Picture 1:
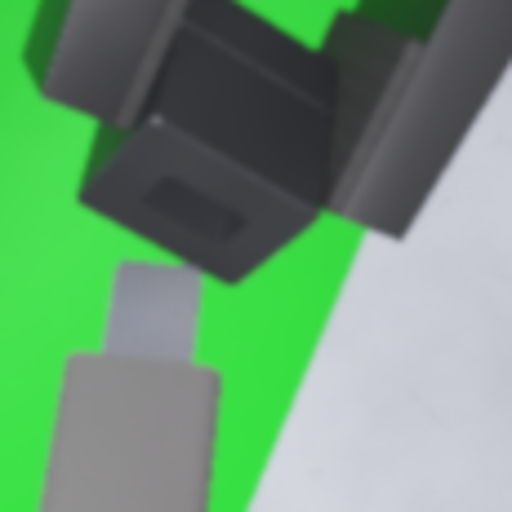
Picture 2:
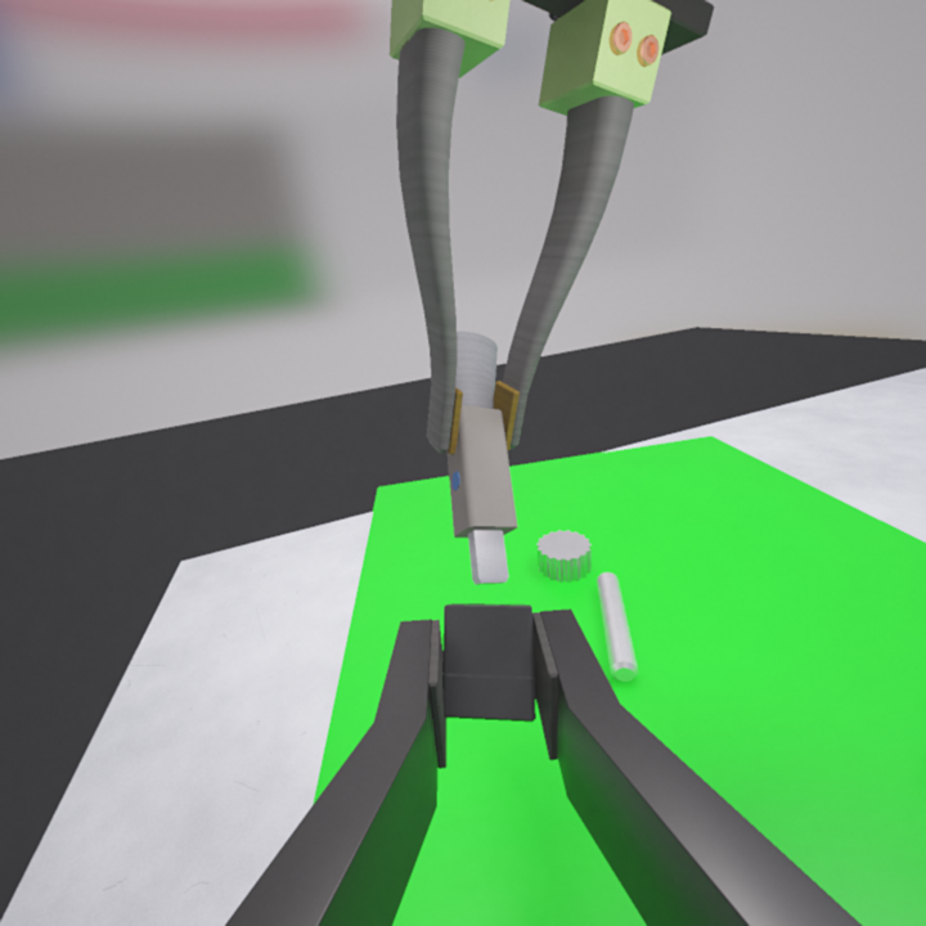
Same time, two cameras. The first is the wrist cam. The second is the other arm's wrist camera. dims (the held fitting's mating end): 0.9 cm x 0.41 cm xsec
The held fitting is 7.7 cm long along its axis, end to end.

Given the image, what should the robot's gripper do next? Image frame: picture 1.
Swing the held fitting's tail end 4° to the left and 7° nearer to the camera, pivoting on its tip. Roll it 30° clockwise, as seen from its tail end. Move the held fitting 2.2 mm to the right and 4.6 mm nearer to the camera. Then push it straight in.
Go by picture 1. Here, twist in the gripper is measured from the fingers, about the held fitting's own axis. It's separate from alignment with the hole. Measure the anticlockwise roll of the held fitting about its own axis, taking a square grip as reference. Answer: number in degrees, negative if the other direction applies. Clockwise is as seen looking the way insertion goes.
1
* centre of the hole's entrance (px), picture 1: (195, 211)
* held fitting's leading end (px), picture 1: (159, 271)
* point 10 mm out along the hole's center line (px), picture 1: (179, 284)
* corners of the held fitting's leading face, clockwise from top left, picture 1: (122, 258), (198, 266), (196, 285), (122, 276)
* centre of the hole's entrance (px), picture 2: (489, 604)
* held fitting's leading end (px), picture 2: (491, 583)
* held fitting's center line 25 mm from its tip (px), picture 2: (481, 494)
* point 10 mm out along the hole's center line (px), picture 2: (489, 563)
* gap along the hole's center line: 5.1 mm
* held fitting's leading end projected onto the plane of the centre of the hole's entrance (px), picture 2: (491, 603)
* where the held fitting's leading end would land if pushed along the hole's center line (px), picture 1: (168, 235)
